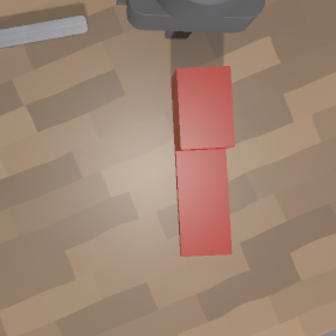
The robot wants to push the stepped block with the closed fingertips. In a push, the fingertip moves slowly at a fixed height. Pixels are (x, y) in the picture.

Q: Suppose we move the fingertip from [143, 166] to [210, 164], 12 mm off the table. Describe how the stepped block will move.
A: It slides, and turns counterclockwise by about 30° (seen from above).
